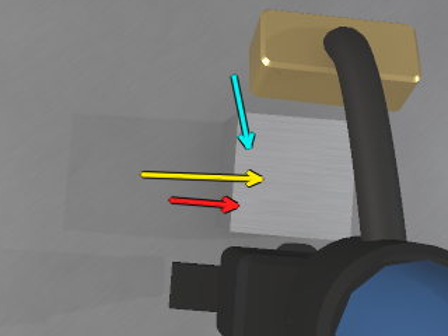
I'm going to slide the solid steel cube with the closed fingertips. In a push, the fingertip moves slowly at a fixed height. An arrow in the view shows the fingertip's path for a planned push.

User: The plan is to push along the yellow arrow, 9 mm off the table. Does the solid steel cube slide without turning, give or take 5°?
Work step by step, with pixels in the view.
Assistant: The push goes from (143, 174) to (259, 178).
In the view, it goes mostly right.
The center of mass is at (281, 177). Projected to the push's height, it's at (274, 178).
The push's line passes through the center of mass.
Pushing right, through the center of mass, slides it with almost no turn.
Answer: Yes
